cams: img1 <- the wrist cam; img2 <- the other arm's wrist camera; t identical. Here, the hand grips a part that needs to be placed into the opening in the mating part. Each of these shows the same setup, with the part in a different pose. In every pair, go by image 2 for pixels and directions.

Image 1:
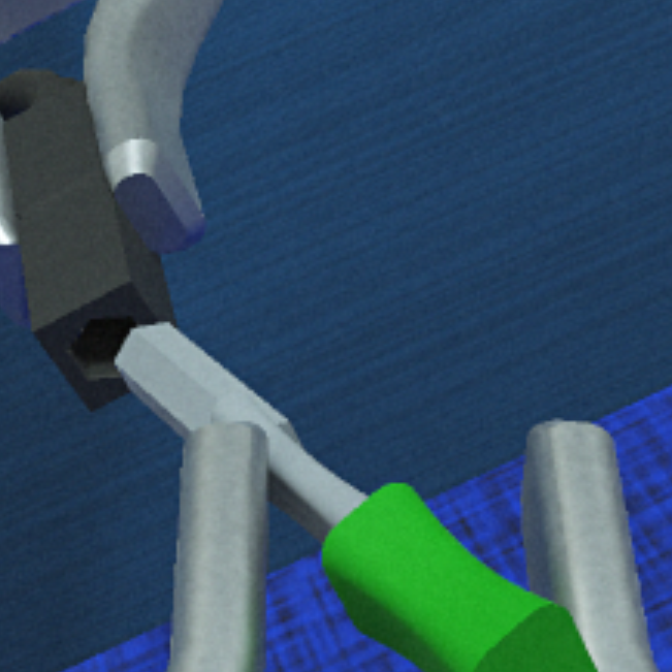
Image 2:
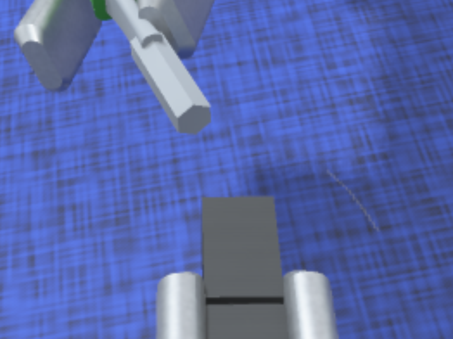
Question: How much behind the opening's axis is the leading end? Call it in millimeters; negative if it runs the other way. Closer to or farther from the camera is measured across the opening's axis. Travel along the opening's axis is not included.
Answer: -7.2
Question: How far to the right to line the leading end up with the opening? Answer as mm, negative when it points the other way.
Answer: +4.9
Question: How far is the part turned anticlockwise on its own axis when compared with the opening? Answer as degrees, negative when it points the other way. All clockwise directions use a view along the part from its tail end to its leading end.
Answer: -4
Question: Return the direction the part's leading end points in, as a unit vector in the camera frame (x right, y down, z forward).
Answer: [0.39, 0.51, -0.77]
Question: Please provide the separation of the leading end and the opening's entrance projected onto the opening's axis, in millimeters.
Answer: 12.4

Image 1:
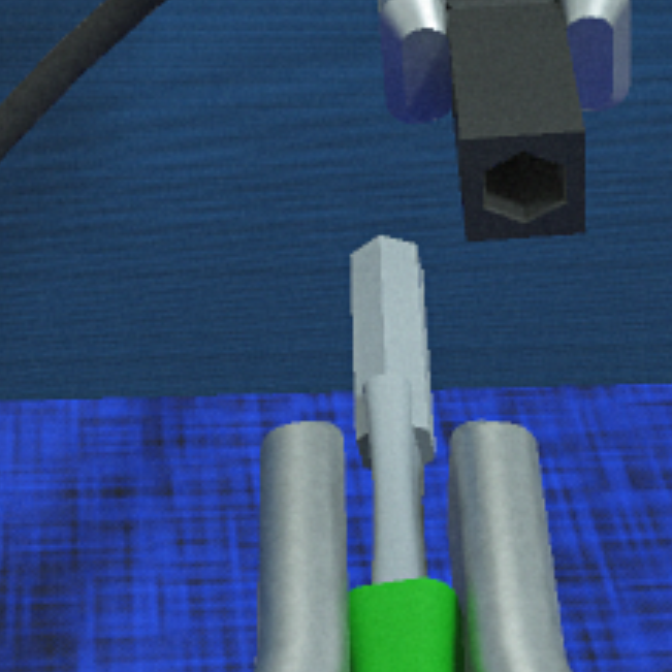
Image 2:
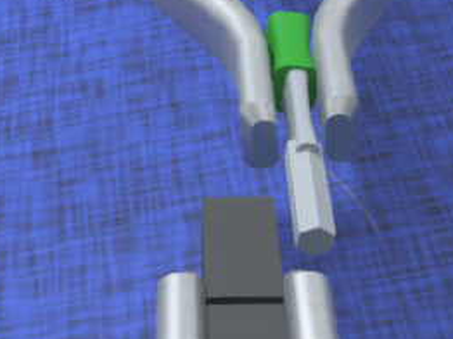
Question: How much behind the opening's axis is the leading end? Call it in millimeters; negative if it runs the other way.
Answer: +5.9
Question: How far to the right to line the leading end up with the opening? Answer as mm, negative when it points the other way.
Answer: -9.8
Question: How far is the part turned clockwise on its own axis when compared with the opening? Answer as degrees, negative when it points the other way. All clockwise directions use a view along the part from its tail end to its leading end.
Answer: -7
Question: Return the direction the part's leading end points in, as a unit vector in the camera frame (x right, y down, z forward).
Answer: [0.01, 0.52, -0.85]
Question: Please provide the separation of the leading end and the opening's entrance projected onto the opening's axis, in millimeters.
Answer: 1.7

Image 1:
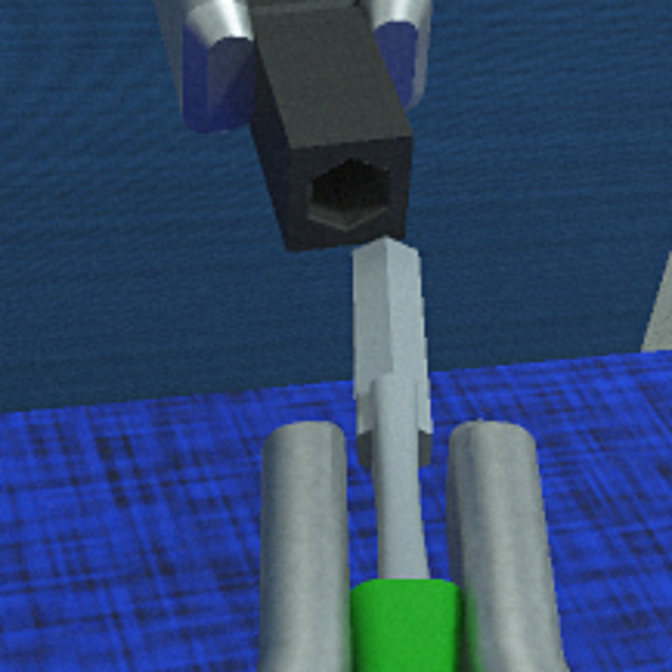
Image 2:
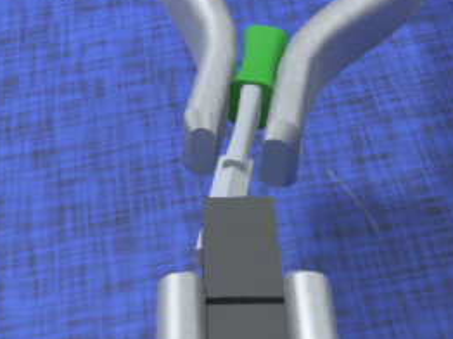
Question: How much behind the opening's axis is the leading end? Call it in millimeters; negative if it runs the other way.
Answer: +6.4
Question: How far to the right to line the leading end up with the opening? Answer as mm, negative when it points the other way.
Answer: +3.2
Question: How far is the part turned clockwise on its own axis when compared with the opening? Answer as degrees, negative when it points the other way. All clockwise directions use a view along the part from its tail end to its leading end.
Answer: -2
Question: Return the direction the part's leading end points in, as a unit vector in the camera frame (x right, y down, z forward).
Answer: [-0.19, 0.52, -0.83]
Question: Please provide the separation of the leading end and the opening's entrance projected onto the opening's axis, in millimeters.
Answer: 0.6
